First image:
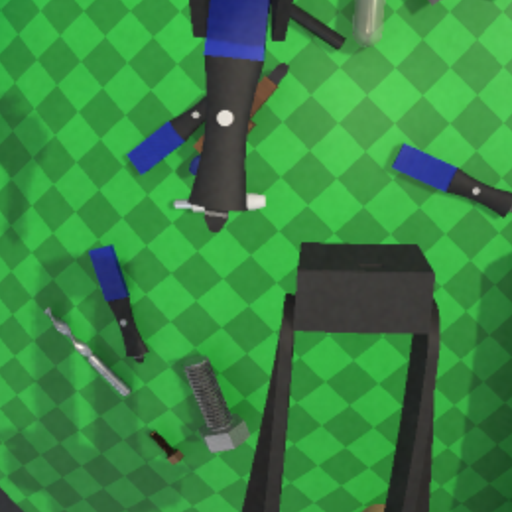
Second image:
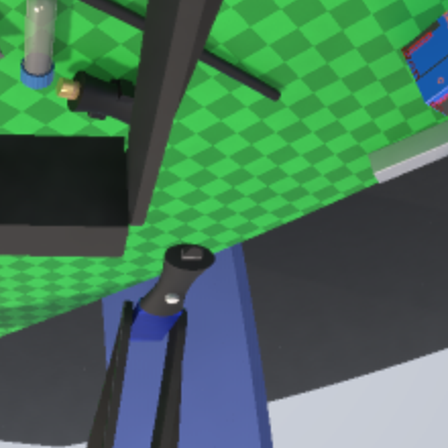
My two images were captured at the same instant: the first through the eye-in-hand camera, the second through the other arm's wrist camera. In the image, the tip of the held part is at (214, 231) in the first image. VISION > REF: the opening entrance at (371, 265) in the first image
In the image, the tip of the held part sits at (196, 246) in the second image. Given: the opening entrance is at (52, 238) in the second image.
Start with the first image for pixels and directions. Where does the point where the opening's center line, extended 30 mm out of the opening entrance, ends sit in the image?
(379, 144)

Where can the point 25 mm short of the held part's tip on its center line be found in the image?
(225, 132)

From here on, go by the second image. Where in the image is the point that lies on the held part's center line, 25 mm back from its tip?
(174, 282)

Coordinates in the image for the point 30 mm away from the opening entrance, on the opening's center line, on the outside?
(52, 286)

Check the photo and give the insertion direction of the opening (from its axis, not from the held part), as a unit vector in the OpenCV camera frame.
[0.01, -0.53, -0.85]

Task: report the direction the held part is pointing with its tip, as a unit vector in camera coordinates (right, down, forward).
[0.08, -0.50, -0.86]

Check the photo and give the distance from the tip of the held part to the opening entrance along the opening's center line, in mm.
6.2

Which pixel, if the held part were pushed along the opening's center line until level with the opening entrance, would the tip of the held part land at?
(200, 235)

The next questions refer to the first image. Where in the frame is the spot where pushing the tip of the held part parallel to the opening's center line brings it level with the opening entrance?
(213, 255)

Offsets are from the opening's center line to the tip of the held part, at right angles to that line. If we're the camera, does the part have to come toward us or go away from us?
toward us

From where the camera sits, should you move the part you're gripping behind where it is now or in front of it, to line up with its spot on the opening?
In front

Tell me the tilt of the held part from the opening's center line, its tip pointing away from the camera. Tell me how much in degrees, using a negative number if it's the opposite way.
-1

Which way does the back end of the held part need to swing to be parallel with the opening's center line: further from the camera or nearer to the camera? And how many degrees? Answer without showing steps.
1° nearer

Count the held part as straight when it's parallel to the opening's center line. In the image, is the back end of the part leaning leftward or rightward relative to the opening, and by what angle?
Rightward, 4°

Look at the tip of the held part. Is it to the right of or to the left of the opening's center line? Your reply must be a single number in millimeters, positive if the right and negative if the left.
-38.7

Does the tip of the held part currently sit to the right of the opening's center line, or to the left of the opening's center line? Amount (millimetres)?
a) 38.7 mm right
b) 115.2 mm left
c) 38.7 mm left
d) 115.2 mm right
c
